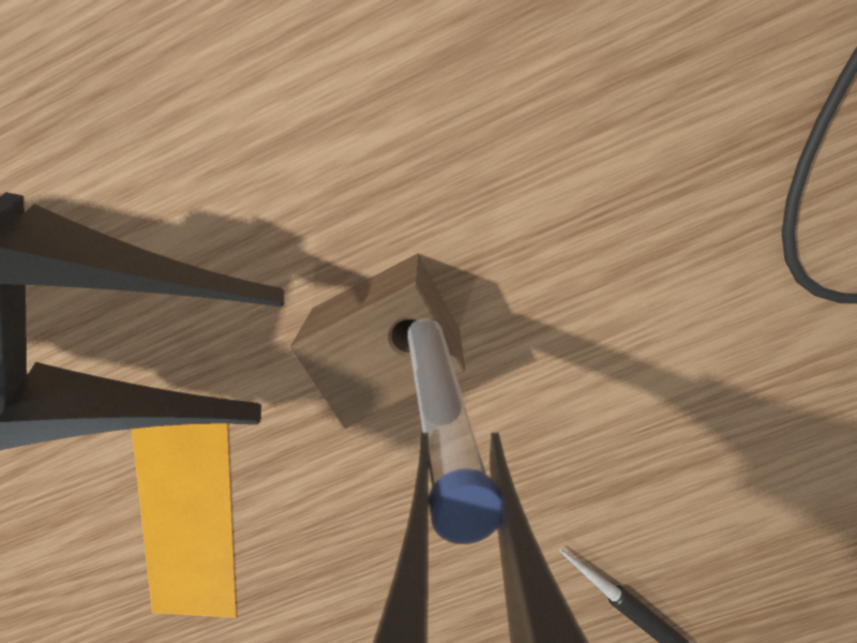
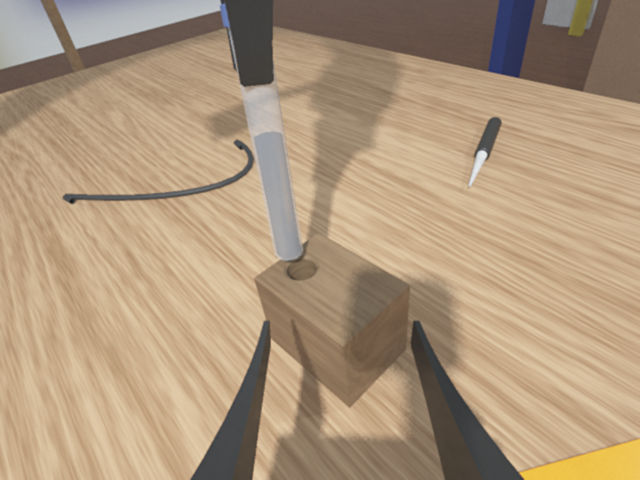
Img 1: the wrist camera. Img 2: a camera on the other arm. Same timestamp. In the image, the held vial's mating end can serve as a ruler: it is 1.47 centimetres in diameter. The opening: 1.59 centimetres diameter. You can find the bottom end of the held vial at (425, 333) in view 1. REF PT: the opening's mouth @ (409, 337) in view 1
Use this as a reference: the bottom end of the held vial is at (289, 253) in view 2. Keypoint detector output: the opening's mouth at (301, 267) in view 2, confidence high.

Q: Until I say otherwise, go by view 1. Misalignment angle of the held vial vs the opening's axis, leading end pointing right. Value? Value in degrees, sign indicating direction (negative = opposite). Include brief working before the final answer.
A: Leading end at (425, 333)
50 mm back along its center line: (438, 389)
If it were straight, that would be at (424, 386)
The difference has a component of 14.0 px right
At about 2.9 px/mm, that's 14.0 / 2.9 = 4.8 mm
Its rear end leans asin(4.8 / 50) = 6° that way, so its leading end points left
=> -6
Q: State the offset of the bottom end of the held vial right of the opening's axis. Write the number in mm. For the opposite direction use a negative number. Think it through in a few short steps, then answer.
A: Leading end at (425, 333), opening at (409, 337)
Gap along the axis ≈ 5.7 mm
Pushed straight in, it lands at (425, 328)
Its miss has a component of 15.5 px right
Scale that way ≈ 2.29 px/mm
Offset = 15.5 / 2.29 = 6.8 mm
=> 6.8
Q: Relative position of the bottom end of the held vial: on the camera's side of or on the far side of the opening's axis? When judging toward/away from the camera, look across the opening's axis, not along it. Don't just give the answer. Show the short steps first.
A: View 1: leading end at (425, 333), opening at (409, 337)
View 2: leading end at (289, 253), opening at (301, 267)
Let g be the gap along the axis, d the offset away from view 1's camera, and s the offset to the right in view 1
s ≈ 6.8 mm
In view 1 it looks -2.1 mm out along the axis: 0.37 g + 0.93 d - 0.03 s = -2.1
In view 2 it looks 8.6 mm out along the axis: 0.73 g + 0.05 d + 0.69 s = 8.6
Solving: g = 5.6 mm, d = -4.3 mm
=> Camera's side
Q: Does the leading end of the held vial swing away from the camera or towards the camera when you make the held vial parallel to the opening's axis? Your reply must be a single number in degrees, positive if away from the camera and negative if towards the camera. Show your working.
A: If it were straight, the held vial would be seen about 21° from end-on
It's seen about 23° from end-on
Its rear end leans 23 - 21 = 2° away from the camera, so its leading end points towards the camera
=> 2
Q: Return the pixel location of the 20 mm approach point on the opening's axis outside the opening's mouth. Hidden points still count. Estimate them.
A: (407, 355)
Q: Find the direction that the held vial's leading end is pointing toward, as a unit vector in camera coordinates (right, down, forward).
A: [-0.10, -0.37, 0.93]
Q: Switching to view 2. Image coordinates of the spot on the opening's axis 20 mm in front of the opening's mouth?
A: (296, 238)
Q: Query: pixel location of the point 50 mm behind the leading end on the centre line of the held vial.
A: (273, 164)
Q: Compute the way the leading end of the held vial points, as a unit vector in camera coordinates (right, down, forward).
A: [0.10, 0.82, 0.57]
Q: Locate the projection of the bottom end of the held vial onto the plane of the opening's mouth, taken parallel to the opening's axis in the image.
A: (290, 261)
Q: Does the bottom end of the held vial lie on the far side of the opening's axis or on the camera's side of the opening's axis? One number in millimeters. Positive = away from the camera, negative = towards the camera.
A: 6.5
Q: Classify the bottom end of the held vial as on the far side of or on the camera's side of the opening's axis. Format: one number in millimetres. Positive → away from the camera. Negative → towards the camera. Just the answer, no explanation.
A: 6.5
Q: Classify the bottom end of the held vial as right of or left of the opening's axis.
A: Left
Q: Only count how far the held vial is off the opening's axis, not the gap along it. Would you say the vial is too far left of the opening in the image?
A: Yes
